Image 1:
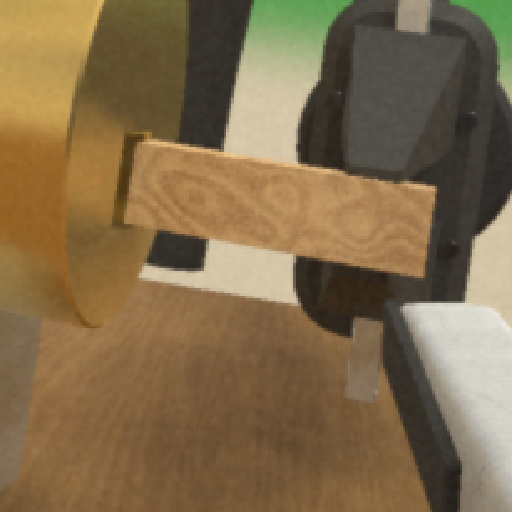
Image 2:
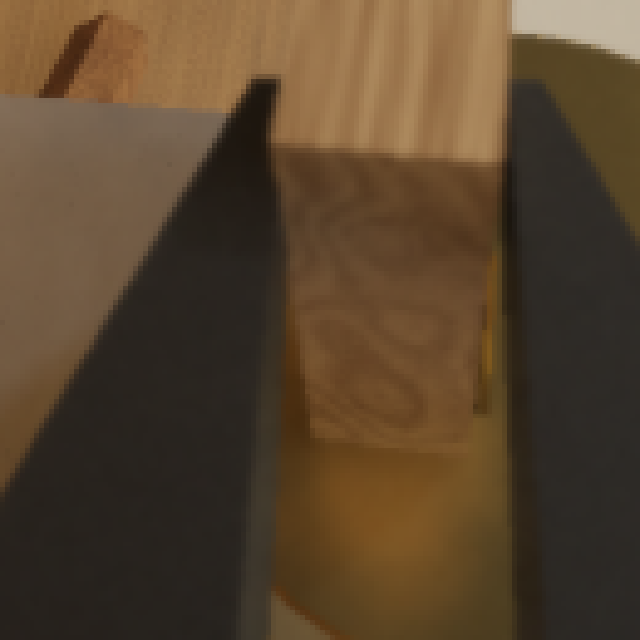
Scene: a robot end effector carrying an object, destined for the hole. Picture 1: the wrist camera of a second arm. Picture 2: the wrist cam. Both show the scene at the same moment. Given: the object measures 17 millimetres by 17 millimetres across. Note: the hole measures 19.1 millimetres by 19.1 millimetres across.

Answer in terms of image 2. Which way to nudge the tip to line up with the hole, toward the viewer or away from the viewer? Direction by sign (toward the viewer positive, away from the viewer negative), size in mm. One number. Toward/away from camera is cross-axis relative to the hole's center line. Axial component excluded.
-6.8
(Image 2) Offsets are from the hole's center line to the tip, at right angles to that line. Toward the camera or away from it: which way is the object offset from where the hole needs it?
Toward
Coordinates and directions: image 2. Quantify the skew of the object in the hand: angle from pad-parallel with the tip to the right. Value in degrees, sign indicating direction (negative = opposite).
0
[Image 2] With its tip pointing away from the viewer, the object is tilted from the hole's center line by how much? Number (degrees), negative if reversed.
+1
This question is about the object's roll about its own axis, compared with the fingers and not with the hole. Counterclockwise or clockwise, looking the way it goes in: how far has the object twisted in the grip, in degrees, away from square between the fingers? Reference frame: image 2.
clockwise, 5 degrees
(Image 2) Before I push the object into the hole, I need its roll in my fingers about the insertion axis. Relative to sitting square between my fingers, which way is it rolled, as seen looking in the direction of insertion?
Clockwise
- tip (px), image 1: [140, 180]
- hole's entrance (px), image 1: [130, 181]
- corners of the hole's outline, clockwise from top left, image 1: [125, 136], [149, 134], [136, 222], [111, 231]
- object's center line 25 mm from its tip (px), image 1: [255, 200]
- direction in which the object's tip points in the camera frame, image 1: [-0.96, -0.14, 0.23]
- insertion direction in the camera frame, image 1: [-0.96, -0.14, 0.24]
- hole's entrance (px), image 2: [403, 321]
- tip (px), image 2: [397, 375]
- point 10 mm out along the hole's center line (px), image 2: [404, 282]
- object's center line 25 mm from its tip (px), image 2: [396, 274]
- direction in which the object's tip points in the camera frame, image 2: [0.09, 0.60, 0.80]
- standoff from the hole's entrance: 0.3 mm
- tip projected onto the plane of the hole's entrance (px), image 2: [397, 376]
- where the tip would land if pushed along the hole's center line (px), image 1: [139, 180]
